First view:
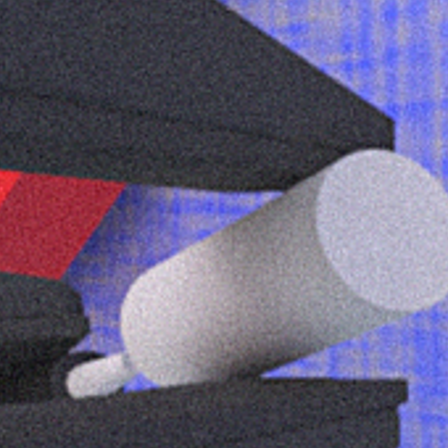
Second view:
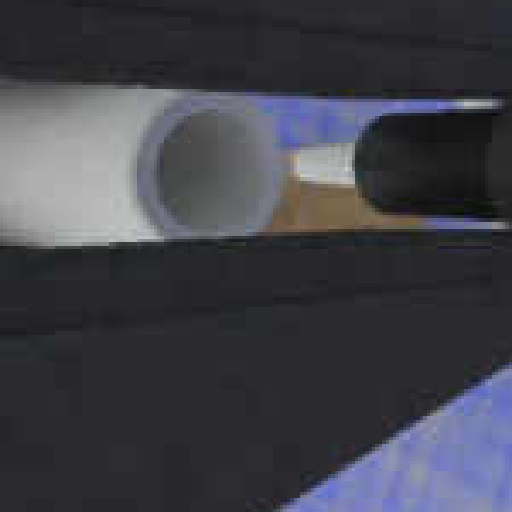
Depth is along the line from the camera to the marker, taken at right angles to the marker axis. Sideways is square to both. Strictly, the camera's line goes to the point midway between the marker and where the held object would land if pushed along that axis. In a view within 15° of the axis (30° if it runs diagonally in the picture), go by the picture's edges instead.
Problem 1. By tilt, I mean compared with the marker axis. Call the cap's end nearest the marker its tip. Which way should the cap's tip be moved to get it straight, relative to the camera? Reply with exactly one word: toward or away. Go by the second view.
toward
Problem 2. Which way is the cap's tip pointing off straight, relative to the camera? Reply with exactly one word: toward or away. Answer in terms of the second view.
away
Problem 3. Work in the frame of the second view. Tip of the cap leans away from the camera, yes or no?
Yes
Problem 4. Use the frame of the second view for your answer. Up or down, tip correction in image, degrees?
Up 2°
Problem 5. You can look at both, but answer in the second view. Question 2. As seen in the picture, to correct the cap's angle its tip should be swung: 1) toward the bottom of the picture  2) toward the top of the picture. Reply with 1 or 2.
2
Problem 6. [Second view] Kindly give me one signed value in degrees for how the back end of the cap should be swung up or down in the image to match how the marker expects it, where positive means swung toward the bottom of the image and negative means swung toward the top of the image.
+2°
